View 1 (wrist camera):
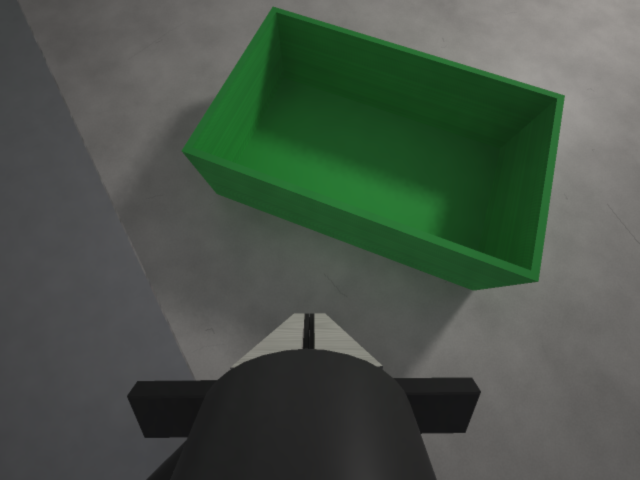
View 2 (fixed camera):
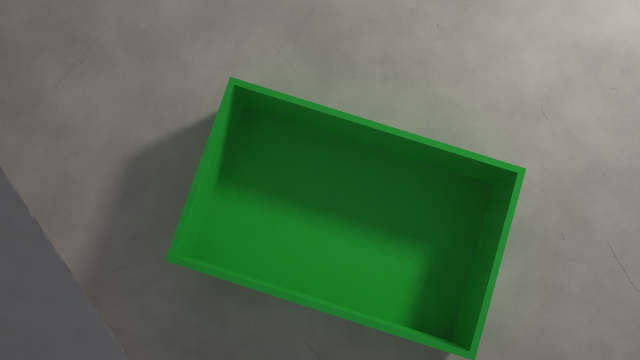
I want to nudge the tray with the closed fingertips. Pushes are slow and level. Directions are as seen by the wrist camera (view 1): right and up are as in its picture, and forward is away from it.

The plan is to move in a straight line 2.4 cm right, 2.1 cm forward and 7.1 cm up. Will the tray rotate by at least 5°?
No

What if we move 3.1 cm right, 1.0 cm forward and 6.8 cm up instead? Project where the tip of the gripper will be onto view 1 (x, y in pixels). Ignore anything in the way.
[368, 185]
